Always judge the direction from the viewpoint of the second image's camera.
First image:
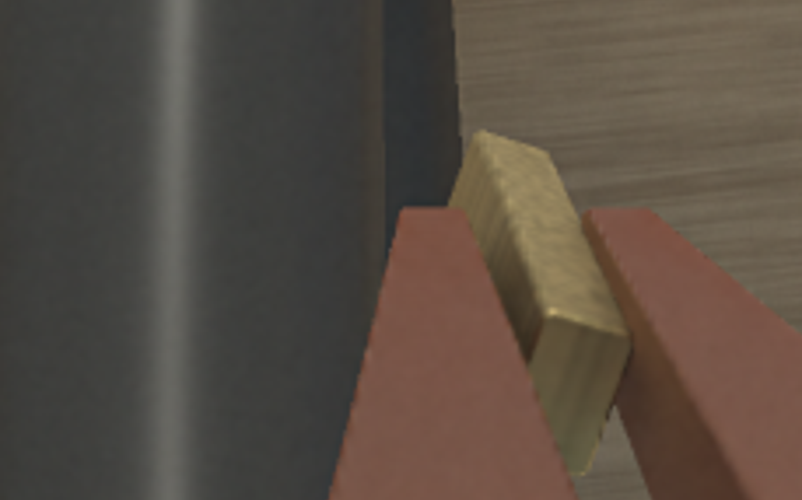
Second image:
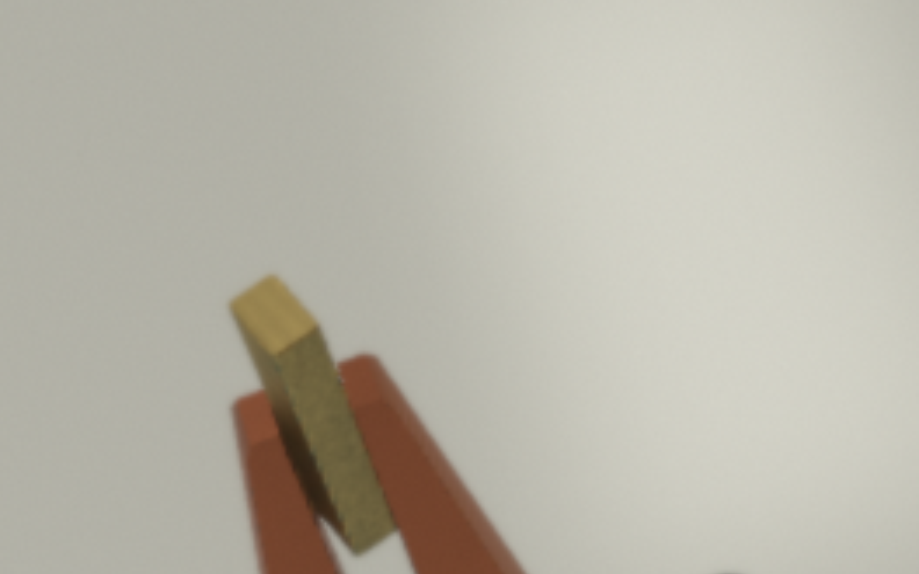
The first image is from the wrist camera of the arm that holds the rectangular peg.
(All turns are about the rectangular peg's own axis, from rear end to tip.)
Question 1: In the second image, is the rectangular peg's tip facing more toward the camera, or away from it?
Toward

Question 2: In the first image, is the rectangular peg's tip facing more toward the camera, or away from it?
Away

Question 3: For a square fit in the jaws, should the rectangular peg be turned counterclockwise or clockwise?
Clockwise
